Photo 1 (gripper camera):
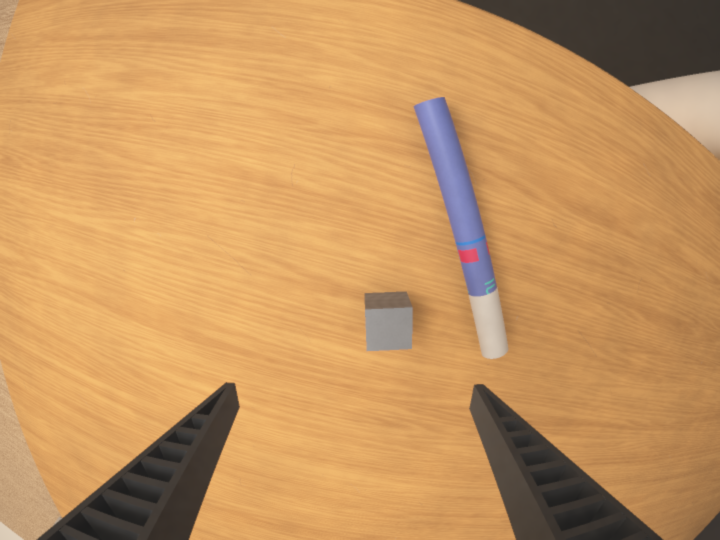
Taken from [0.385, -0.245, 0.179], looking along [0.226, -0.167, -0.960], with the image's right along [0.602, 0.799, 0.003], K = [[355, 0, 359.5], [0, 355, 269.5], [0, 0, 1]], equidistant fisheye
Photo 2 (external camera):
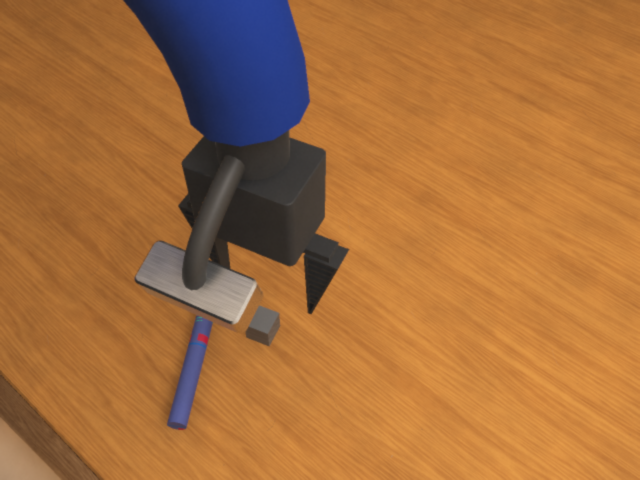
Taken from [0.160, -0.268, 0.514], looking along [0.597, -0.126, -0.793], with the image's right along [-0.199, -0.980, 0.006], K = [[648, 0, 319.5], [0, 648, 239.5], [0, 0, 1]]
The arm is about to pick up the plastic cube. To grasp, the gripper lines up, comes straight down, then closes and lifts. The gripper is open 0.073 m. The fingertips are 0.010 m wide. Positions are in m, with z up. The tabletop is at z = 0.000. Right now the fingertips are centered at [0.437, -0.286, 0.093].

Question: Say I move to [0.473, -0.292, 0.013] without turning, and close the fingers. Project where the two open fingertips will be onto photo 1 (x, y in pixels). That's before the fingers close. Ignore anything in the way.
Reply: [320, 359] and [453, 358]

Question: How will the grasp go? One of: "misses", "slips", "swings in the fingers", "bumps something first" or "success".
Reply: misses

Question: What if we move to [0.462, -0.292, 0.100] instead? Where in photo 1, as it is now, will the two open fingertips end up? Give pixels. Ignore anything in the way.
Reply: [272, 467] and [492, 462]

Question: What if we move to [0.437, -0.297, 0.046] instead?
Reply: [251, 344] and [418, 346]
